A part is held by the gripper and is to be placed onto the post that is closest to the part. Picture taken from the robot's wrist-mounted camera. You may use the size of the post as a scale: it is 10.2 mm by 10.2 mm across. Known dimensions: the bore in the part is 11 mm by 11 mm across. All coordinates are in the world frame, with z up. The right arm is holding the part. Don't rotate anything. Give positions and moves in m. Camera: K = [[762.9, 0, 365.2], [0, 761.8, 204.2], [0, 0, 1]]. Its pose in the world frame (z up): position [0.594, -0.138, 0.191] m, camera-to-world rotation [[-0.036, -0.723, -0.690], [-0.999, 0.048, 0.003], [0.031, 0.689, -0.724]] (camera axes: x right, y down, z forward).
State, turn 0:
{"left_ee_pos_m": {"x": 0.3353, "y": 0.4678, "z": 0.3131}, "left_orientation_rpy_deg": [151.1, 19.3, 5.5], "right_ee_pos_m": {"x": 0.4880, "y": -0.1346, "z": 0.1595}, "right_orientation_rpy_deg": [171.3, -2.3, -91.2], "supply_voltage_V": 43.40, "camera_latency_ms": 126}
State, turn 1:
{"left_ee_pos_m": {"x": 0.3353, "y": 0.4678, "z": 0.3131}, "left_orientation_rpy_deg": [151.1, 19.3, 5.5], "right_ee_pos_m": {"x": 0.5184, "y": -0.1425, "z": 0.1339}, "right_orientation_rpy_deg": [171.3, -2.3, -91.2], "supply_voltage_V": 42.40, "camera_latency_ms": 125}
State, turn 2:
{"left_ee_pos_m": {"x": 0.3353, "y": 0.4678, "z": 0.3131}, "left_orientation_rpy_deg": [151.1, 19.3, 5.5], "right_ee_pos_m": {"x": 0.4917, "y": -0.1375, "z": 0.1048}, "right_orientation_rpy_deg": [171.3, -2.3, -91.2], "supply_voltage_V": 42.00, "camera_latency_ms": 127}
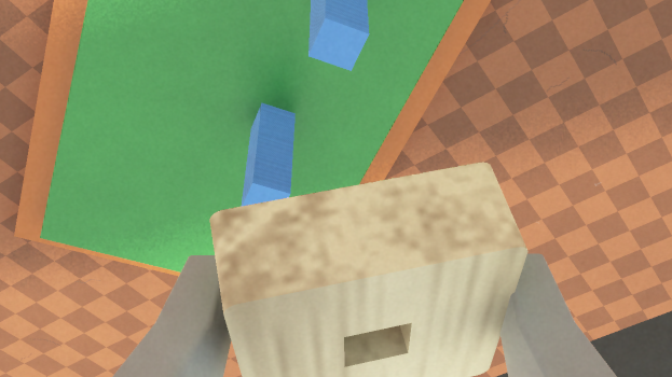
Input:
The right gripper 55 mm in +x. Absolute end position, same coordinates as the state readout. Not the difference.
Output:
{"x": 0.5467, "y": -0.1375, "z": 0.1048}

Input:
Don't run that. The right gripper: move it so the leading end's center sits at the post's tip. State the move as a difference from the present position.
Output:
{"x": 0.0096, "y": 0.0019, "z": -0.0556}
